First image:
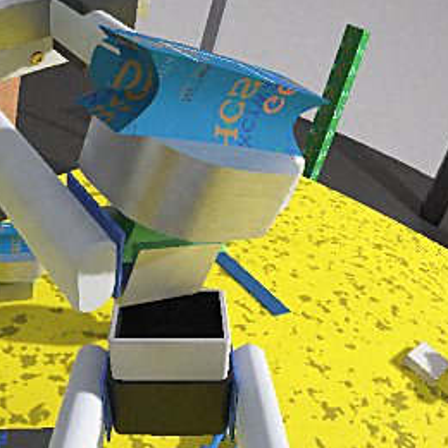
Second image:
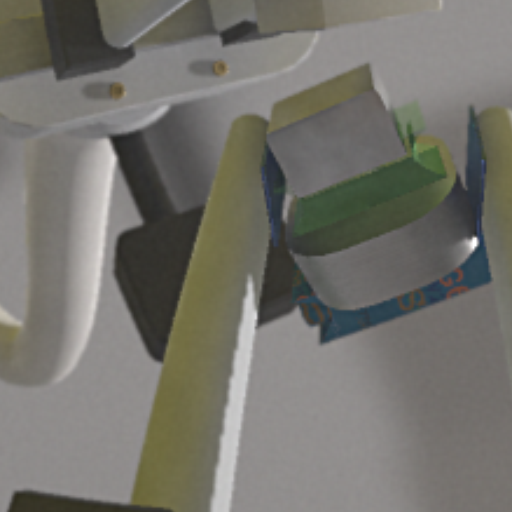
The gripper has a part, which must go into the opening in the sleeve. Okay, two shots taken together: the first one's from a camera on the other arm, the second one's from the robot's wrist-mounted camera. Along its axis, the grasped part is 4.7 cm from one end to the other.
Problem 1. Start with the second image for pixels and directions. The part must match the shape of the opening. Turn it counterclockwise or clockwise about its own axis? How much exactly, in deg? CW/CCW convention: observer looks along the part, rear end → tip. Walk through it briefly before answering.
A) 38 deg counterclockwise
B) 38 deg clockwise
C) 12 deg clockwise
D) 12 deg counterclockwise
Across its tip, its midline runs from (270, 117) to (371, 74)
Matched to the opening, that would run from (277, 127) to (359, 67)
So it's rolled about 38° counterclockwise
Final answer: B
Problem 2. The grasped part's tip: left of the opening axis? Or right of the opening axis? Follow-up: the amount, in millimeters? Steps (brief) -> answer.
Tip at (320, 96), opening at (350, 21)
Gap along the axis ≈ 12.3 mm
Pushed straight in, it lands at (310, 26)
Its miss has a component of 40.4 px left
Scale that way ≈ 5.77 px/mm
Offset = 40.4 / 5.77 = 7.0 mm
Final answer: Left, 7.0 mm
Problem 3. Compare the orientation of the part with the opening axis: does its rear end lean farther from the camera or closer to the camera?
Farther
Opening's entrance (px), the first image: (169, 313)
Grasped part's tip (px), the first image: (141, 278)
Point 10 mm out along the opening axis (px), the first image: (169, 276)
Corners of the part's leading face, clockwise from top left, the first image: (84, 263), (159, 255), (195, 293), (119, 307)
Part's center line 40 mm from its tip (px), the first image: (215, 97)
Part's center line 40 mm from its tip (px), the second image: (404, 265)
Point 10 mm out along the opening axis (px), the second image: (357, 78)
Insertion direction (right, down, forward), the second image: [-0.12, -0.97, -0.22]
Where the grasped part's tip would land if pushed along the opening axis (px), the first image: (143, 324)
